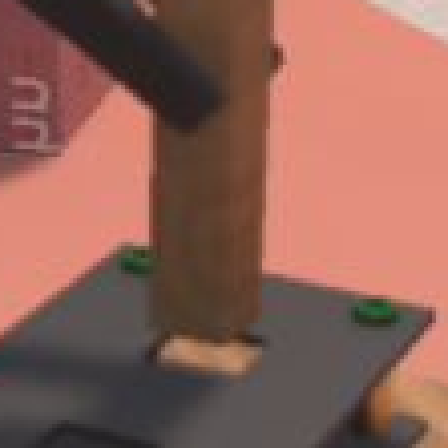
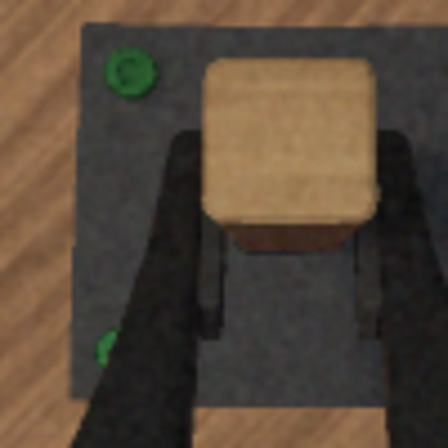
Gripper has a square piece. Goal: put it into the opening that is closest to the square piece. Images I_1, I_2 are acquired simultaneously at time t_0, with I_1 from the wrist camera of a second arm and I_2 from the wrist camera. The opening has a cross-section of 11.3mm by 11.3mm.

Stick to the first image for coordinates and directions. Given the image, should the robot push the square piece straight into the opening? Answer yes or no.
Yes. It's lined up and straight, so guide it straight in.
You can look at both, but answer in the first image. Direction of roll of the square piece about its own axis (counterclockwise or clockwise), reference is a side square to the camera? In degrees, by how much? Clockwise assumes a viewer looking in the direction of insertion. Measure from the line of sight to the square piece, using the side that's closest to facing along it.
25° clockwise
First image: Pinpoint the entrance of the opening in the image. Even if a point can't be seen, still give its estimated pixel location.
(206, 348)
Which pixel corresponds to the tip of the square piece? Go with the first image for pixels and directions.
(204, 323)
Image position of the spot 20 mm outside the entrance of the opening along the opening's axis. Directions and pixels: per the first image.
(210, 178)
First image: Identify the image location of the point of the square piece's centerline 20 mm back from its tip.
(210, 152)
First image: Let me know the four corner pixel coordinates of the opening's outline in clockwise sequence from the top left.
(136, 358), (182, 318), (274, 339), (231, 381)
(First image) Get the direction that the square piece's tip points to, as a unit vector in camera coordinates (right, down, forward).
[-0.03, 0.92, 0.38]
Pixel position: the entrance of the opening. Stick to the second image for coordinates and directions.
(290, 202)
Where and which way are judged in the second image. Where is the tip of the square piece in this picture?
(290, 204)
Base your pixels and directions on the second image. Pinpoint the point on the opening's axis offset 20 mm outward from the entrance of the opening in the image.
(290, 191)
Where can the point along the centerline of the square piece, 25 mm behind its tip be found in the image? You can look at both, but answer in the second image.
(290, 186)
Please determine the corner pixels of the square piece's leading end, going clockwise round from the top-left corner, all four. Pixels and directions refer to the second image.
(244, 160), (335, 160), (336, 247), (243, 247)
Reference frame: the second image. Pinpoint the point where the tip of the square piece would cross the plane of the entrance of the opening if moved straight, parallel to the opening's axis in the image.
(290, 205)
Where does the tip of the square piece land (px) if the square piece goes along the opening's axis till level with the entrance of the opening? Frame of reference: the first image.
(203, 348)
